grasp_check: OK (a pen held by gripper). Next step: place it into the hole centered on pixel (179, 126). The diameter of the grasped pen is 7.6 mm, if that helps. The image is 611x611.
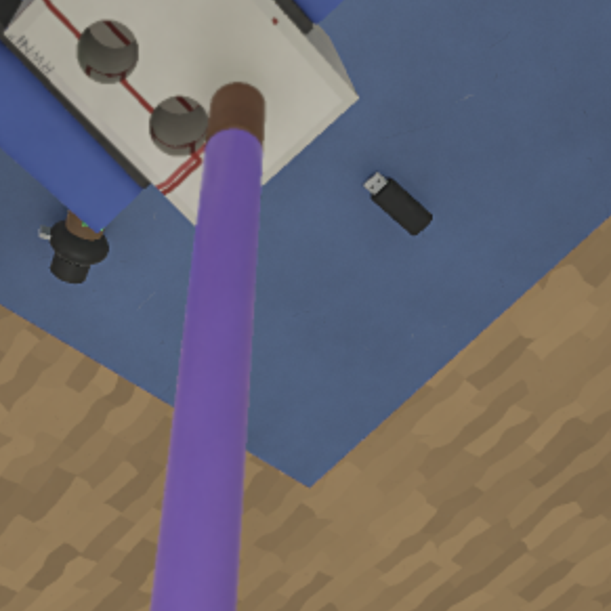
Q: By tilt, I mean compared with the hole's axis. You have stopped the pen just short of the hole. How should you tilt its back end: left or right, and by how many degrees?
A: Right, 4°
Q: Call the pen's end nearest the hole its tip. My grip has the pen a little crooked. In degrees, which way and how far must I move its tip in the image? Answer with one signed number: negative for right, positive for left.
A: 4°
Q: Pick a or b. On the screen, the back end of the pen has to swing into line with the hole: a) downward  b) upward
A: b
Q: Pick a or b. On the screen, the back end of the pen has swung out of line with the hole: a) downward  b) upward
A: a
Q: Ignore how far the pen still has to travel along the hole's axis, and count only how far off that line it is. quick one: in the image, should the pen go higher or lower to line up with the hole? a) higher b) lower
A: b
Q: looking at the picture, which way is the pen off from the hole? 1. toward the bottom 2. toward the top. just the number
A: 2
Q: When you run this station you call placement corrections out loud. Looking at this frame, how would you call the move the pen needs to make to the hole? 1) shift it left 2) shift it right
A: 1
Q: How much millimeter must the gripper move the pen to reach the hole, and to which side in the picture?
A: 7.9 mm to the left
